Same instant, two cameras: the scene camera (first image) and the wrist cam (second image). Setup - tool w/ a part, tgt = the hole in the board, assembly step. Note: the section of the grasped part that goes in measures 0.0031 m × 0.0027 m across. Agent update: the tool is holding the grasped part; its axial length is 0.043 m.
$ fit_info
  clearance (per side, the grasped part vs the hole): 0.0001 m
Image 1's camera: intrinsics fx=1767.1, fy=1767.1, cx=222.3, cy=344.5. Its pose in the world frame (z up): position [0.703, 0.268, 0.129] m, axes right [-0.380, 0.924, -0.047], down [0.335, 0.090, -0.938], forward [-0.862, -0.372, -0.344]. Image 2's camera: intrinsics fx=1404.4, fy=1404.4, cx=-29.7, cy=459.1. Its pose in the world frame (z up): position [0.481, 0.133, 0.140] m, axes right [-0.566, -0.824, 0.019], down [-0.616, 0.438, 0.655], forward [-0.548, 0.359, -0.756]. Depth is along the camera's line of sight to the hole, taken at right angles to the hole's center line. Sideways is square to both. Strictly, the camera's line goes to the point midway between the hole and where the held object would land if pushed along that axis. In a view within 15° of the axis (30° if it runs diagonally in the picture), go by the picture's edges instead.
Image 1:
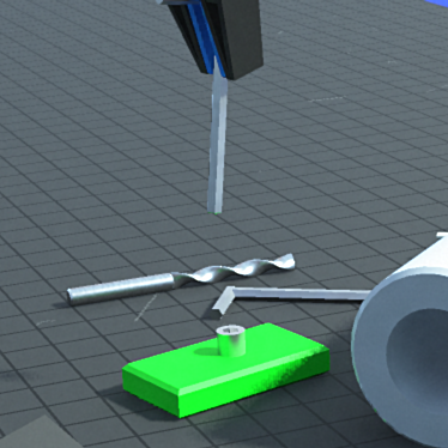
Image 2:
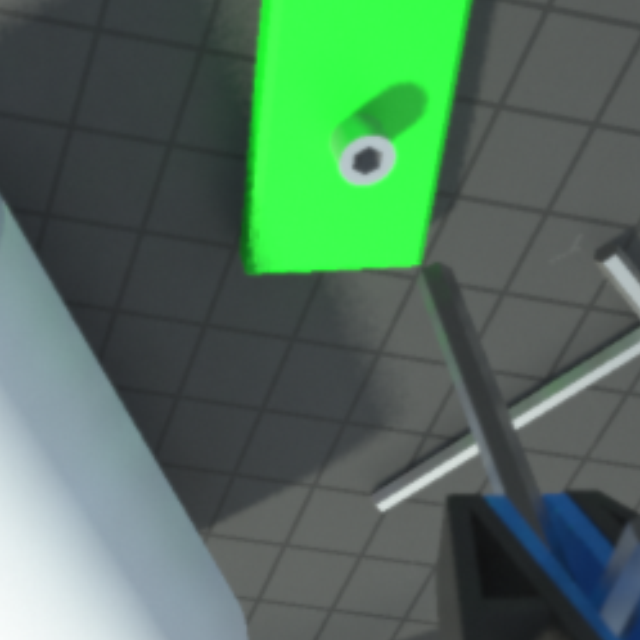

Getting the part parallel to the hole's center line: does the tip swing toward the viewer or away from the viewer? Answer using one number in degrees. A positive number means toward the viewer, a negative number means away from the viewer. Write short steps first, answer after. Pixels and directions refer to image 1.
Tip at [214, 212]
20 mm back along its center line: [219, 109]
If it were straight, that would be at [209, 110]
The difference has a component of 1.5 px away from the viewer
At about 1.15 px/mm, that's 1.5 / 1.15 = 1.3 mm
Its tail end leans asin(1.3 / 20) = 4° that way, so its tip points toward the viewer
Answer: -4
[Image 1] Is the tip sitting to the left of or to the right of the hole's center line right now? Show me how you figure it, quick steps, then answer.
Tip at [214, 212], hole at [230, 330]
Gap along the axis ≈ 25.0 mm
Pushed straight in, it lands at [220, 333]
Its miss has a component of 10.2 px to the left
Scale that way ≈ 5.03 px/mm
Offset = 10.2 / 5.03 = 2.0 mm
Answer: left
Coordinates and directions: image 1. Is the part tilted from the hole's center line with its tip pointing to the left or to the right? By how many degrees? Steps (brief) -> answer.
Tip at [214, 212]
20 mm back along its center line: [219, 109]
If it were straight, that would be at [209, 110]
The difference has a component of 9.9 px to the right
At about 5.26 px/mm, that's 9.9 / 5.26 = 1.9 mm
Its tail end leans asin(1.9 / 20) = 5° that way, so its tip points to the left
Answer: 5° left
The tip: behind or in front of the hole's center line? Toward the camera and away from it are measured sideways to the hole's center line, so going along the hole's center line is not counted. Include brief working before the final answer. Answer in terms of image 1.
Image 1: tip at [214, 212], hole at [230, 330]
Image 2: tip at [433, 273], hole at [367, 160]
Let g be the gap along the axis, d the offset away from image 1's camera, and s the offset to the right in image 1
s ≈ -2.0 mm
In image 1 it looks 22.9 mm out along the axis: 0.94 g + 0.34 d = 22.9
In image 2 it looks 11.5 mm out along the axis: 0.54 g + 0.75 d + 0.38 s = 11.5
Solving: g = 24.9 mm, d = -1.6 mm
Answer: in front
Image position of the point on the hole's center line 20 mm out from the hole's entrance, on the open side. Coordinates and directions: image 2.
[417, 268]
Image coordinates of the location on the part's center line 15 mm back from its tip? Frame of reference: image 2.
[479, 393]
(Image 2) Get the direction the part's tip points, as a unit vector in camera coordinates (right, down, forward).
[-0.02, -0.74, 0.68]
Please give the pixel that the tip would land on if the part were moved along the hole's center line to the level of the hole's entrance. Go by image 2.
[367, 137]
